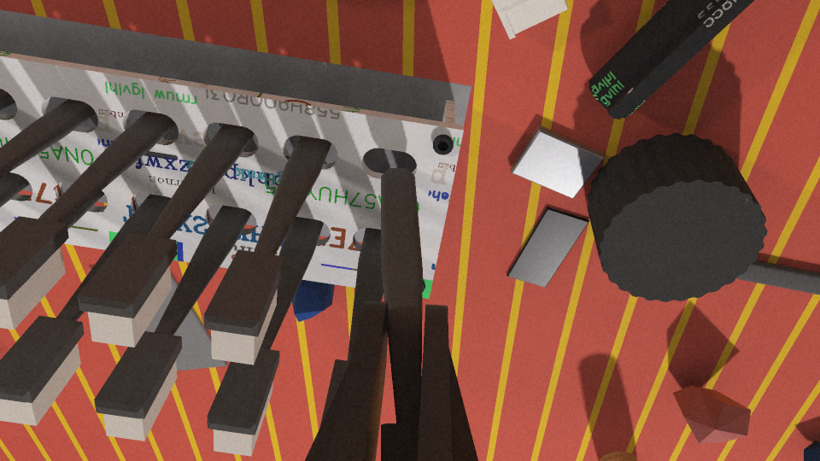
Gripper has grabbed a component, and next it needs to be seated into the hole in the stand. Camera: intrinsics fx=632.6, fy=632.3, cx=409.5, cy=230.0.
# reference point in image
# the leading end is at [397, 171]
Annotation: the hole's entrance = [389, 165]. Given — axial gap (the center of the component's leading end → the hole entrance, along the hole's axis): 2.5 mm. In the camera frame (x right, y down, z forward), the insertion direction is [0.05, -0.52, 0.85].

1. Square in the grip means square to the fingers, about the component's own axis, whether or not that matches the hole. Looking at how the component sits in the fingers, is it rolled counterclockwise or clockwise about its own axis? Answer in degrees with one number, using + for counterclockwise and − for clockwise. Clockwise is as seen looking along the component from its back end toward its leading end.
-0.3
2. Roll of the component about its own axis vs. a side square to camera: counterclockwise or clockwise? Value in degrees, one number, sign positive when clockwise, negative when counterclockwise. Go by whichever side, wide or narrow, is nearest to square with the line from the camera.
3.1
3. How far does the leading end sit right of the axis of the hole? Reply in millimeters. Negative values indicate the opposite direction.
3
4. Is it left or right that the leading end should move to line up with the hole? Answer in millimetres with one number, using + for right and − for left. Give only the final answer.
-3
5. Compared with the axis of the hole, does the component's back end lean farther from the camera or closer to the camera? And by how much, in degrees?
Farther, 4.9°
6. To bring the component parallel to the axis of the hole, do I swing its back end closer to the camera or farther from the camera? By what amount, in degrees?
Closer, 4.9°
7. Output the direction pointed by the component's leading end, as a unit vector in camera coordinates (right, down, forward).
[-0.04, -0.60, 0.80]
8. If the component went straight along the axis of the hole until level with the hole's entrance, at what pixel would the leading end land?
[398, 167]
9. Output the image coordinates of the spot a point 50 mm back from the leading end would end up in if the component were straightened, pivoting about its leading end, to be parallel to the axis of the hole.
[383, 258]
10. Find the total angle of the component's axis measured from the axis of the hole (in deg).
7.9°
